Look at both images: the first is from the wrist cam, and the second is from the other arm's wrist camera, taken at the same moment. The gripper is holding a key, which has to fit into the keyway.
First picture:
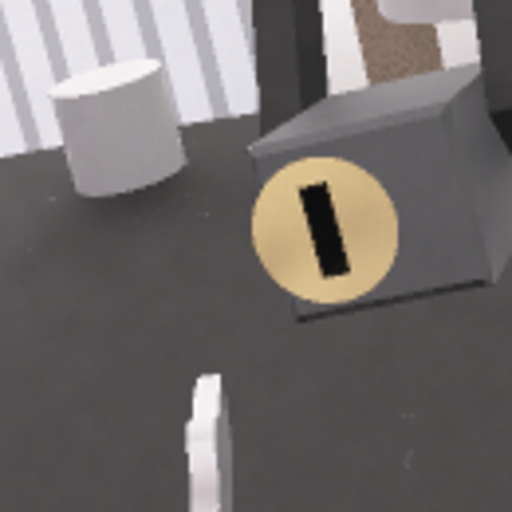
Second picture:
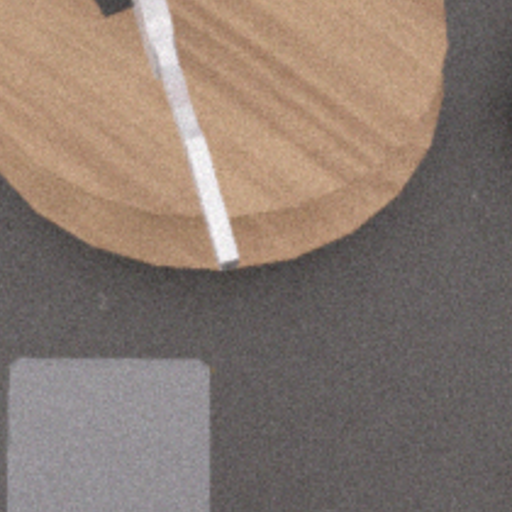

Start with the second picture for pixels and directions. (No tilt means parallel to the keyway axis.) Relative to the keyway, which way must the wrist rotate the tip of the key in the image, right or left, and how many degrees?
Left, 14 degrees
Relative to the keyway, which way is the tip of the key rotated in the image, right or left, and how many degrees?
Right, 14 degrees
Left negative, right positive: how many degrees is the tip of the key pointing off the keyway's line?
14°
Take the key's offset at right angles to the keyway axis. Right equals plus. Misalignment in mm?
9.4 mm
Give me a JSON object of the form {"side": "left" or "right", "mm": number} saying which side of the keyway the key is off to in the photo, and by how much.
{"side": "right", "mm": 9.4}
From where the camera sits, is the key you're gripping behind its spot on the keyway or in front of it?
Behind
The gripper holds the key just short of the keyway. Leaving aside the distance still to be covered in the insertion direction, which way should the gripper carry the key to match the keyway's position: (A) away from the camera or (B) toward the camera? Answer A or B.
B
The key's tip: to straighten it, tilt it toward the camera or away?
Away, by 13°.
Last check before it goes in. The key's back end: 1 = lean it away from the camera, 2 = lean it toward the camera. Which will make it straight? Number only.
2
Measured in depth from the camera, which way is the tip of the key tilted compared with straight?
Toward the camera
